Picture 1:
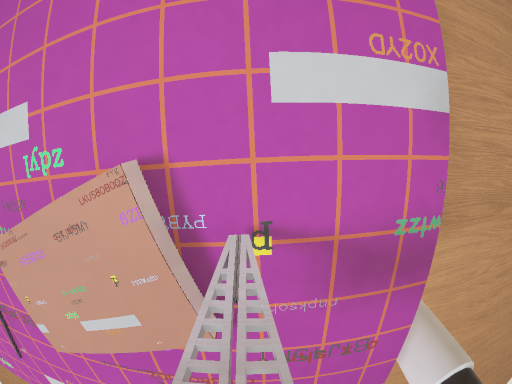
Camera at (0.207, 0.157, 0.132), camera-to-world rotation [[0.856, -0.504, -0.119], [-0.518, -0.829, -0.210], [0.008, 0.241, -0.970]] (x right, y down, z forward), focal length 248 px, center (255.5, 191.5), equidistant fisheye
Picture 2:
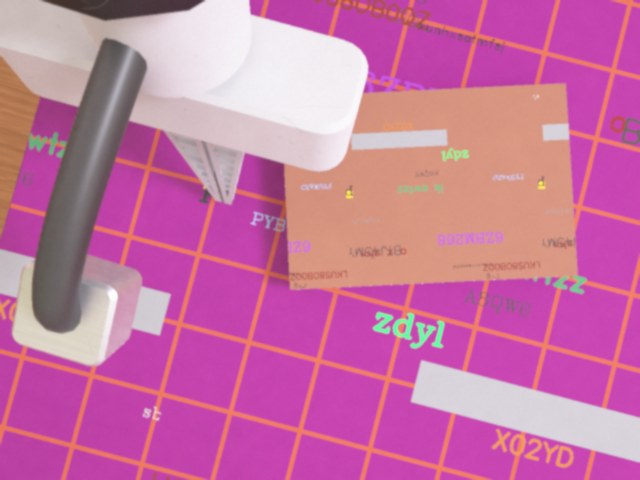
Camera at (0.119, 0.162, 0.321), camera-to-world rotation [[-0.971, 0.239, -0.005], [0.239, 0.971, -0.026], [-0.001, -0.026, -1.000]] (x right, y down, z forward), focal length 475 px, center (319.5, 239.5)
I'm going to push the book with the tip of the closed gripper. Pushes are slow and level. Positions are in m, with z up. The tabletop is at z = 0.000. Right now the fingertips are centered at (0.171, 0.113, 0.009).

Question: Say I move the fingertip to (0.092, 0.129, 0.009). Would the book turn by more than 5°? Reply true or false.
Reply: false
